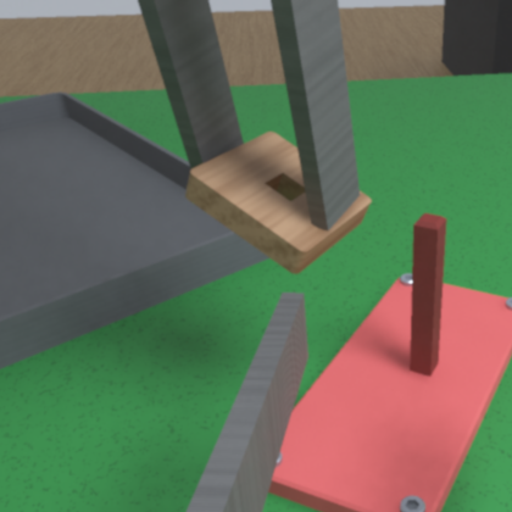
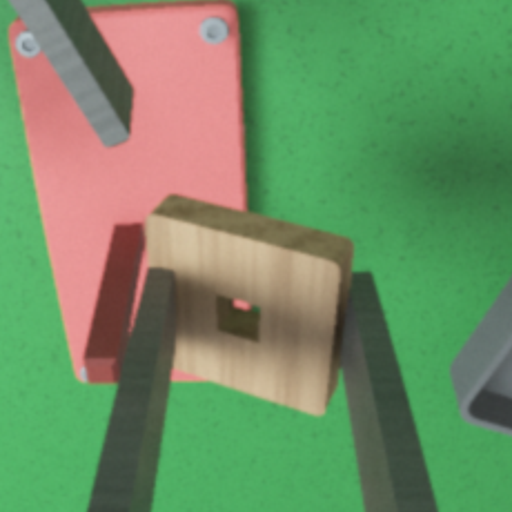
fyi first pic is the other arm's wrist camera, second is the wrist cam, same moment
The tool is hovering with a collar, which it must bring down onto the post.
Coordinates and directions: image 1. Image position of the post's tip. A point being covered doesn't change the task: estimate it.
(430, 218)

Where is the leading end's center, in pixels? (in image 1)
(278, 209)

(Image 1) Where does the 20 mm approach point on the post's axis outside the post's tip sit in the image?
(433, 150)

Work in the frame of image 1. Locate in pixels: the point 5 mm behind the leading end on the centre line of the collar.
(283, 195)

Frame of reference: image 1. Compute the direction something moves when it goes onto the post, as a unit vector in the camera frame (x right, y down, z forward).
[0.00, 0.81, 0.59]

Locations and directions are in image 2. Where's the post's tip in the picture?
(101, 375)

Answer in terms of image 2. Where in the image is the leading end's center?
(255, 293)

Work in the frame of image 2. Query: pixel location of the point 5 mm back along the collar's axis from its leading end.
(244, 309)

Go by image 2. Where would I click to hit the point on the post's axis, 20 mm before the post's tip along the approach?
(88, 443)

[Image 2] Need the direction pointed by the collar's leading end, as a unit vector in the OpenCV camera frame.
[0.44, -0.58, 0.69]

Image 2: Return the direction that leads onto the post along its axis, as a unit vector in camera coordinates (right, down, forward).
[0.03, -0.62, 0.79]

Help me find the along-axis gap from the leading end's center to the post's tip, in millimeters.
7.7

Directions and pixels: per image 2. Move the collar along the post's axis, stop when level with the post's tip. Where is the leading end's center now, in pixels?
(255, 269)

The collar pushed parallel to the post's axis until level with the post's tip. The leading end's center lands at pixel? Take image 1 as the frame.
(281, 235)

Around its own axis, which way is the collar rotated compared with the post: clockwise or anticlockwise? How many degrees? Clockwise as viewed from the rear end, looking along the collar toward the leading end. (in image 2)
3° clockwise

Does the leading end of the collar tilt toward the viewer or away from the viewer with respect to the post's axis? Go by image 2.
toward

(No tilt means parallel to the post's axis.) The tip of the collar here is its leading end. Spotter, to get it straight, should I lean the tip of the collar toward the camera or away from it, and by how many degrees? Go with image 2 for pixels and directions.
Away from the camera, 5°

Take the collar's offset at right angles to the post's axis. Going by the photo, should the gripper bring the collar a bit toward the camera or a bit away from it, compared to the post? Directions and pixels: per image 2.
A bit away from the camera, 31.7 mm.

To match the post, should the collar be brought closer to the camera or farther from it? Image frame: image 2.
Farther

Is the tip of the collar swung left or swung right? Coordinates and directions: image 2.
It's swung right.

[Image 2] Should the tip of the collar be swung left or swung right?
It should be swung left.

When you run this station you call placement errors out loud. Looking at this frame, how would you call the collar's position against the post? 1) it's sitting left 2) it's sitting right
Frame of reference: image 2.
2

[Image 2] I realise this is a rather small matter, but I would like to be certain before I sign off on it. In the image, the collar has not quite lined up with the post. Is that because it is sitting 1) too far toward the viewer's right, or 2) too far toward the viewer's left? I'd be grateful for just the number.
1

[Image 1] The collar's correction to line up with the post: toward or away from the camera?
Away
